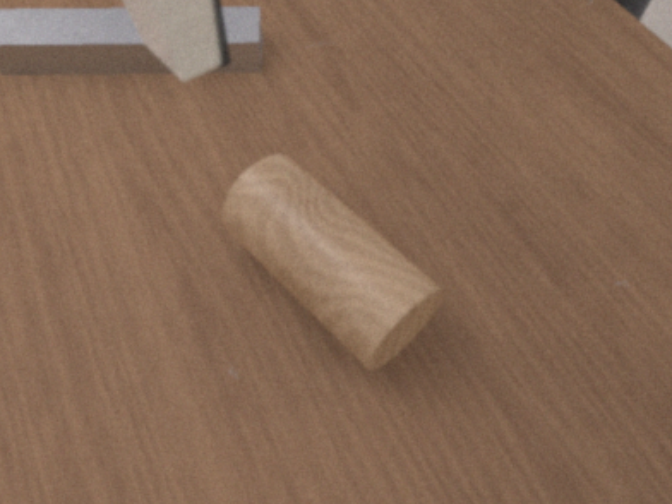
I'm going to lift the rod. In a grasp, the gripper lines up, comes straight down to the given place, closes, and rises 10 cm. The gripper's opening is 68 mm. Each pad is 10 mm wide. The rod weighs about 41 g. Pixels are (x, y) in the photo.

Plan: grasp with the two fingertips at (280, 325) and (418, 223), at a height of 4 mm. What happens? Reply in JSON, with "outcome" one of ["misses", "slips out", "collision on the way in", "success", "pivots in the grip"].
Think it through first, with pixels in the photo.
Way in: clear.
The fingers overlap it by 31 mm from their tips.
Width at the pads: 34 mm
Once gripped, the pads press on it head-on.
Weight: about 41 g
Center of mass: (328, 258), 3 mm horizontally from the middle of where it's gripped
The pads can hold that.
Answer: {"outcome": "success"}
